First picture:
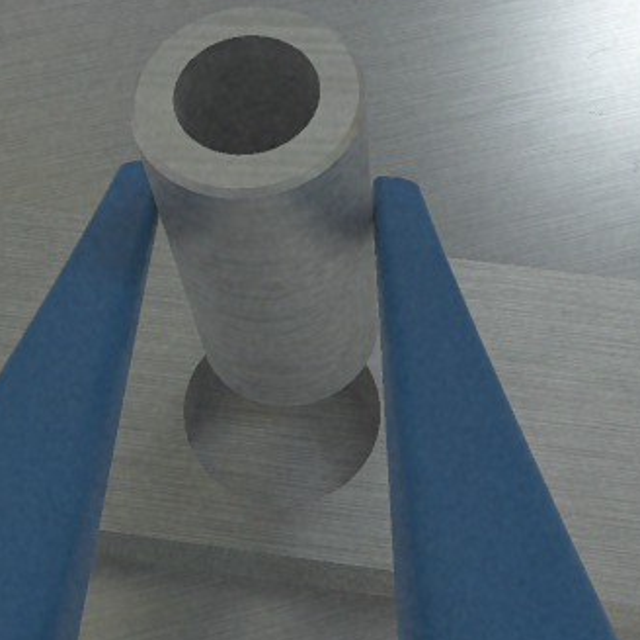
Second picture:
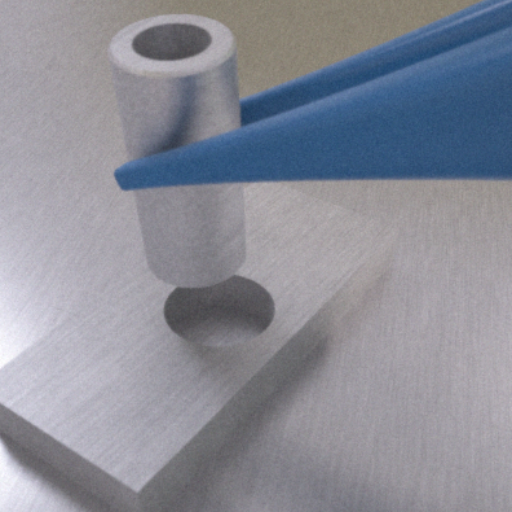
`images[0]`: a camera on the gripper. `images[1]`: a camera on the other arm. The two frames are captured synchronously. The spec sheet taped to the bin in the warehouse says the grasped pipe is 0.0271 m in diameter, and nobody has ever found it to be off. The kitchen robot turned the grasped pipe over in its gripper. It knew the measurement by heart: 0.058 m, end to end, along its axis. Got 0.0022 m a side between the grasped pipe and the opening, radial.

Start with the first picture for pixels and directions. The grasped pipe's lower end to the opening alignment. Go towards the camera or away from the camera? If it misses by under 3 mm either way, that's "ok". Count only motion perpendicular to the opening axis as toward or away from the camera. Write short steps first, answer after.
The first picture: leading end at [289, 322], opening at [282, 408]
The second picture: leading end at [196, 253], opening at [219, 308]
Let g be the gap along the axis, d the offset away from the first picture's camera, and s the offset to the right in the first picture
s ≈ 0.9 mm
In the first picture it looks 12.9 mm out along the axis: 0.39 g + 0.92 d = 12.9
In the second picture it looks 15.0 mm out along the axis: 0.76 g + 0.34 d + 0.55 s = 15.0
Solving: g = 15.8 mm, d = 7.3 mm
Answer: Towards
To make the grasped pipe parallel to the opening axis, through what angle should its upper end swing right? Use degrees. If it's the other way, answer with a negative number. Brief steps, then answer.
Leading end at [289, 322]
50 mm back along its center line: [254, 134]
If it were straight, that would be at [293, 130]
The difference has a component of 38.9 px left
At about 8.42 px/mm, that's 38.9 / 8.42 = 4.6 mm
Its upper end leans asin(4.6 / 50) = 5° that way, so its leading end points right
Answer: 5
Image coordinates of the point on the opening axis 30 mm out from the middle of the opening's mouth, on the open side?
[283, 323]
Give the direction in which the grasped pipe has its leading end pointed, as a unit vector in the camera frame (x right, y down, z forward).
[0.08, 0.54, 0.84]
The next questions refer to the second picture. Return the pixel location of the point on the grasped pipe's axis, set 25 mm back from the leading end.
[187, 175]
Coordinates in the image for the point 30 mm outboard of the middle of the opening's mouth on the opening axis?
[216, 217]
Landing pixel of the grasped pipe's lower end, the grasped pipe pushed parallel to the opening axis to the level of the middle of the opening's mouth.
[199, 298]
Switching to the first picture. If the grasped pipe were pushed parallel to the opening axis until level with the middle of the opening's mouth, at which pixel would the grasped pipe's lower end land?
[288, 367]
